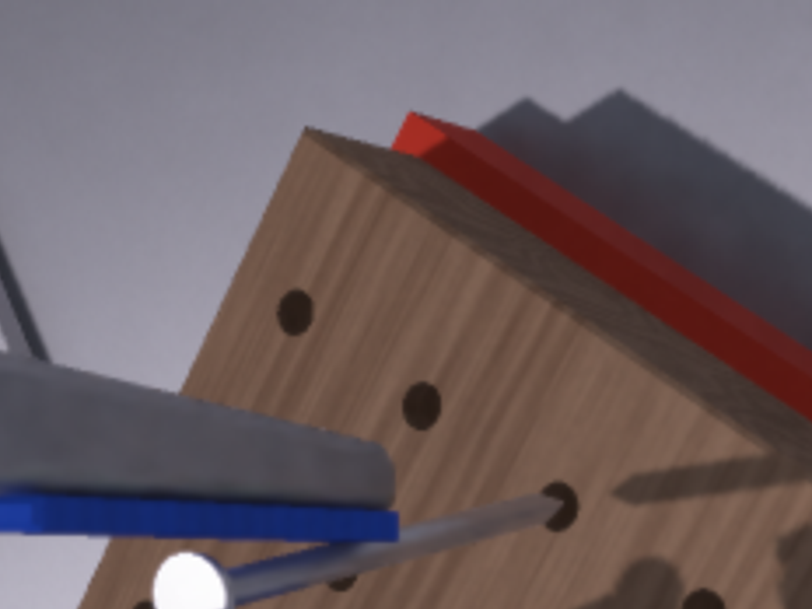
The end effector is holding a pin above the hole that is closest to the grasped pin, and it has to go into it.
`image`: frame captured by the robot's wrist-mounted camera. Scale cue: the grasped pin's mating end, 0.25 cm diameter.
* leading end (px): [561, 503]
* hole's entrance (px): [557, 506]
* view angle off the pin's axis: 32°
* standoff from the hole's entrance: 3.9 mm
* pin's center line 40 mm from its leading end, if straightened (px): [223, 483]
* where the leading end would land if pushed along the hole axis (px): [587, 504]
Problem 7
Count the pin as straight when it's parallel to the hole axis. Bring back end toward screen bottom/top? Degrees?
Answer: Toward screen top, 9°
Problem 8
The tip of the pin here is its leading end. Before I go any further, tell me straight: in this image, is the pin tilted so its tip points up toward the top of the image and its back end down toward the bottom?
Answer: Yes
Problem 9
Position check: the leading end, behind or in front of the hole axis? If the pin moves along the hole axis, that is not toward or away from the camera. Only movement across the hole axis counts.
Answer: in front
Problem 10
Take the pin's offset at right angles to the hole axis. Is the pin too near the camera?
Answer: Yes
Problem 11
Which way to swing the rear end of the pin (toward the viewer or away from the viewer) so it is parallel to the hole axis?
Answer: away
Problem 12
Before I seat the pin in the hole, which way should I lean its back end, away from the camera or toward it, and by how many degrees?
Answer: Away from the camera, by 2 degrees.
